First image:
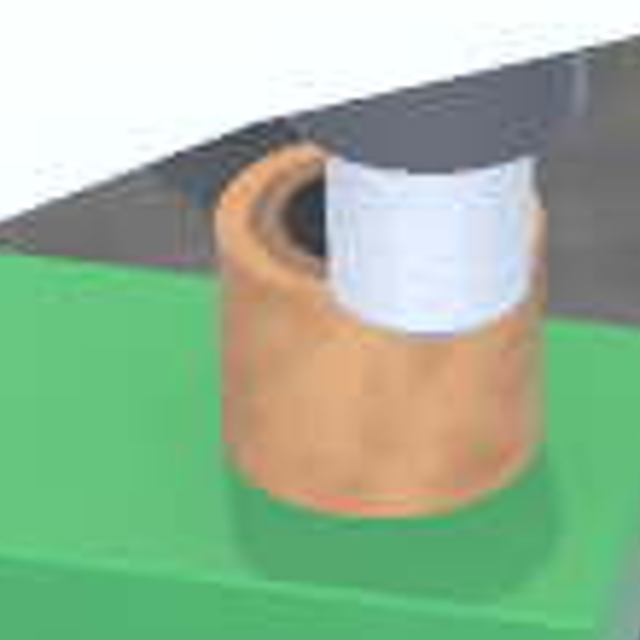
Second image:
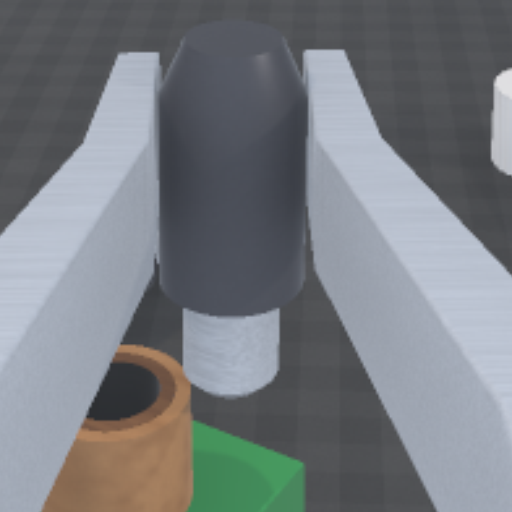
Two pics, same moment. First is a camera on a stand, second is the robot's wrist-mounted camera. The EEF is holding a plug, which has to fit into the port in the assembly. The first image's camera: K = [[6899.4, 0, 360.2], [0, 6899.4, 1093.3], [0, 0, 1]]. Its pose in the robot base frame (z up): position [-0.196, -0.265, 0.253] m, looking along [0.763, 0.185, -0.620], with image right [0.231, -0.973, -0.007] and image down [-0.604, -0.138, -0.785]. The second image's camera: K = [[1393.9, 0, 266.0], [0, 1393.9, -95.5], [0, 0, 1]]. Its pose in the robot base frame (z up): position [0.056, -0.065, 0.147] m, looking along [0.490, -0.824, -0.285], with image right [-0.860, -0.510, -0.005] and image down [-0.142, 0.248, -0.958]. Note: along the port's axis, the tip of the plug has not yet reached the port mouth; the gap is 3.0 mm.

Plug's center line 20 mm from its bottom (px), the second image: (231, 231)
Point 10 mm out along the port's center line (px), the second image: (109, 320)
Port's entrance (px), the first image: (379, 216)
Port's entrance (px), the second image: (112, 390)
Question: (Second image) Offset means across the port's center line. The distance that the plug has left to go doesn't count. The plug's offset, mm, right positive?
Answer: 14.6 mm
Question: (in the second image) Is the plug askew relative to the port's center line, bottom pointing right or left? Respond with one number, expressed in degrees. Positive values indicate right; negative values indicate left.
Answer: -1
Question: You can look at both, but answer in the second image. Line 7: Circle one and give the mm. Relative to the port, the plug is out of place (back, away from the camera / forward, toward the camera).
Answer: Forward, toward the camera, 2.8 mm
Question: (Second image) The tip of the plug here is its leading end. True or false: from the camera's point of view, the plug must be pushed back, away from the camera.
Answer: True
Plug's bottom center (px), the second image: (230, 377)
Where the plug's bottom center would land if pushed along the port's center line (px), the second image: (230, 398)
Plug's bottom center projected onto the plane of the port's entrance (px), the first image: (428, 347)
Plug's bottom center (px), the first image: (428, 302)
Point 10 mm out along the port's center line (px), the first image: (378, 69)
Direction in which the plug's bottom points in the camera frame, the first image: [0.00, 0.77, 0.64]
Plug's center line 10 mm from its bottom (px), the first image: (429, 153)
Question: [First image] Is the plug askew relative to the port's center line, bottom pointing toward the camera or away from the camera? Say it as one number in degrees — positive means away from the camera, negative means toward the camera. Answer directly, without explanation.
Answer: 1
